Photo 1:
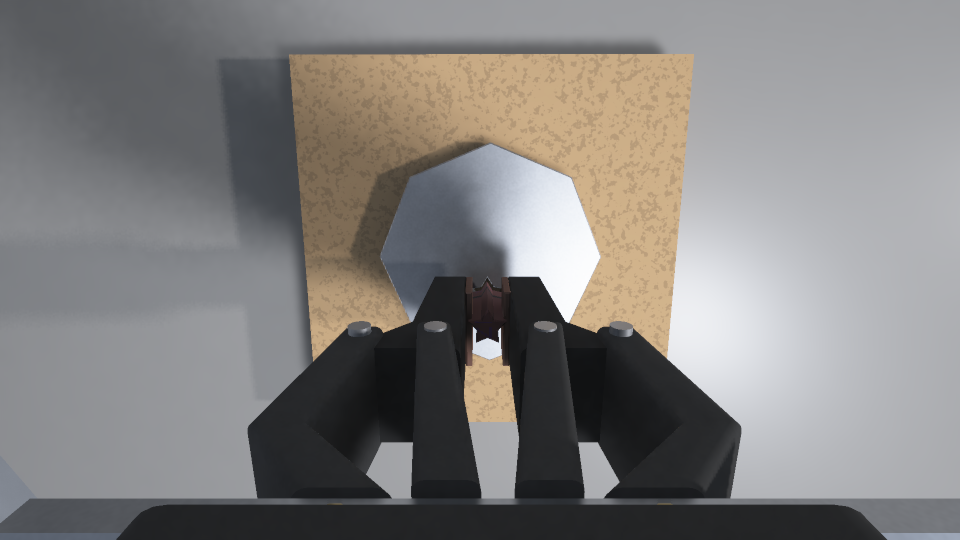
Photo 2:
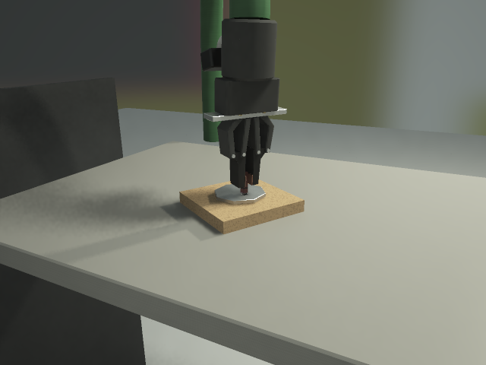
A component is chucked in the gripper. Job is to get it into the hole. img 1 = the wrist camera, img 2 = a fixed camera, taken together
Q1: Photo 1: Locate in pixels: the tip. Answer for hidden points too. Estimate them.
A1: [486, 296]

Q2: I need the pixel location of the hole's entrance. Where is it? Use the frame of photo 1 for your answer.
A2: [487, 294]

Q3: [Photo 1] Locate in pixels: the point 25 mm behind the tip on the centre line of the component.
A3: [487, 322]

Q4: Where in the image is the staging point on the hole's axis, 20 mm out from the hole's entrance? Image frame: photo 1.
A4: [487, 313]

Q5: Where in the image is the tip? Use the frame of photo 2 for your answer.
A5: [244, 192]

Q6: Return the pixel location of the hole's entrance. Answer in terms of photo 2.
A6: [244, 194]

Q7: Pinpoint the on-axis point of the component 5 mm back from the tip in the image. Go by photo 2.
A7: [244, 188]

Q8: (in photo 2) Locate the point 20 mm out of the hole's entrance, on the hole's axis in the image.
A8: [244, 179]

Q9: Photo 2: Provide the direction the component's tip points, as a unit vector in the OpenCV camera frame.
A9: [0.01, 0.95, 0.32]

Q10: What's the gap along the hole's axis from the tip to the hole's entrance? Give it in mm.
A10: 2.5 mm

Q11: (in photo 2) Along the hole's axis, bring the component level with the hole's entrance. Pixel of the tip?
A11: [244, 194]

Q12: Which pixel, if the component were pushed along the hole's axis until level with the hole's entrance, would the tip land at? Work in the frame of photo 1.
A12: [486, 294]
